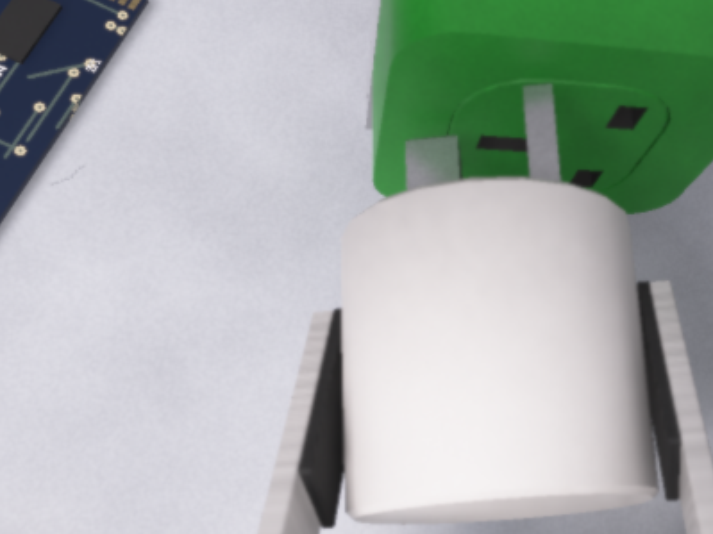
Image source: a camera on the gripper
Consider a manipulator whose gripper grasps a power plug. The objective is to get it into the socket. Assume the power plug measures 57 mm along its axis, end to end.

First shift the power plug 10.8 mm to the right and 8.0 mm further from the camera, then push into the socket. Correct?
Not yet. Roll the power plug 17° clockwise, as seen from its back end. Then make that move, and guide it straight in.
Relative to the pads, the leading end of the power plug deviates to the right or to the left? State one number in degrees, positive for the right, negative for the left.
0
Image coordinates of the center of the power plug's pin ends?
(481, 137)
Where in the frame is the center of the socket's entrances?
(549, 146)
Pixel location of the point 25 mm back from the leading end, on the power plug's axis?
(491, 290)
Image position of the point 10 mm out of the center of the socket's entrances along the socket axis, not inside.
(552, 203)
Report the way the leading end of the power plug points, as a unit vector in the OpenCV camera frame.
[-0.08, -0.96, 0.26]
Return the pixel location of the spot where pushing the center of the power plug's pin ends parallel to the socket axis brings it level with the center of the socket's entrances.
(480, 126)
